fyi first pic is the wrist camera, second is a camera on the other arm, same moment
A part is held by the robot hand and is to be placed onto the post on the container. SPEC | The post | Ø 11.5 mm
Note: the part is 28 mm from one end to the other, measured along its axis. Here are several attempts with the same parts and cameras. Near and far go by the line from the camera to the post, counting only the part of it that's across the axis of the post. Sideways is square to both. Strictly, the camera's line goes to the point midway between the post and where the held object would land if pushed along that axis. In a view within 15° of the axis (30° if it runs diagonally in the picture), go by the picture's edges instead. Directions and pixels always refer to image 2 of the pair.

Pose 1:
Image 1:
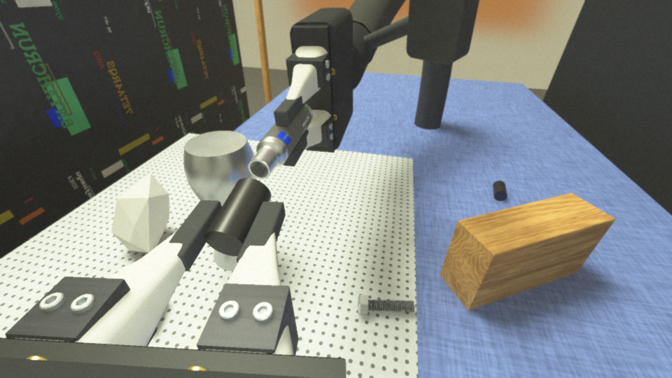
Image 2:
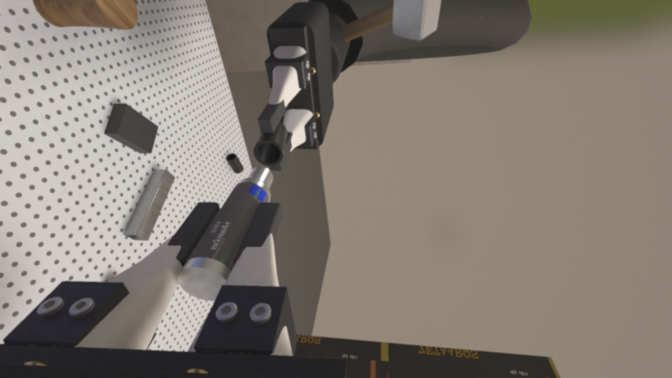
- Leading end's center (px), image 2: (268, 153)

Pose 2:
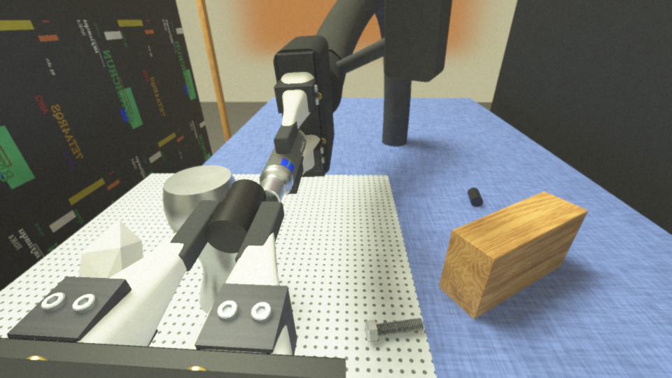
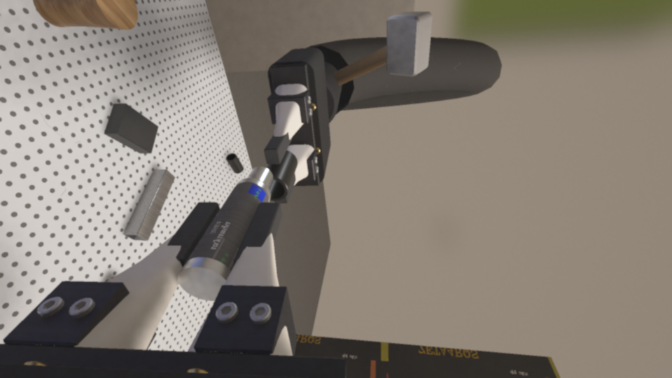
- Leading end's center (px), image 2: (272, 189)

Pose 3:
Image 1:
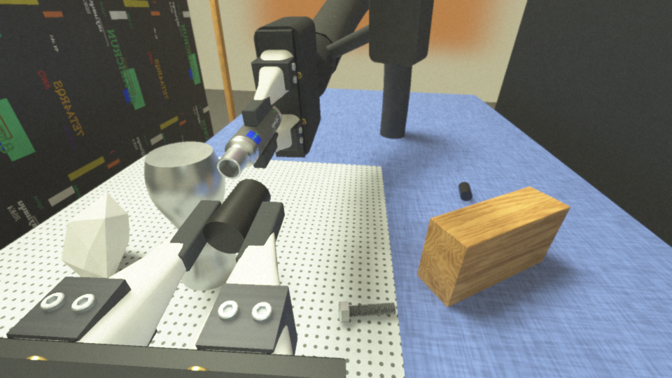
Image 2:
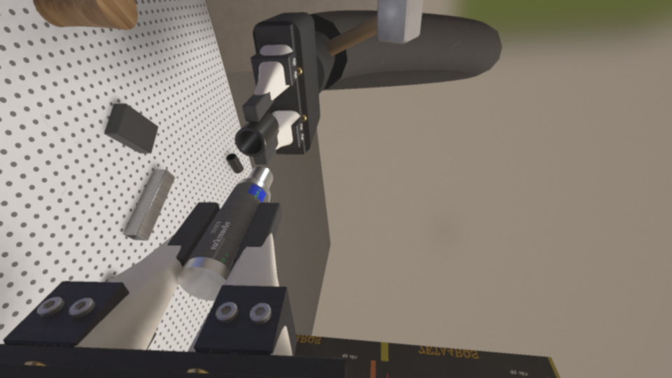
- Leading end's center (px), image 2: (250, 142)
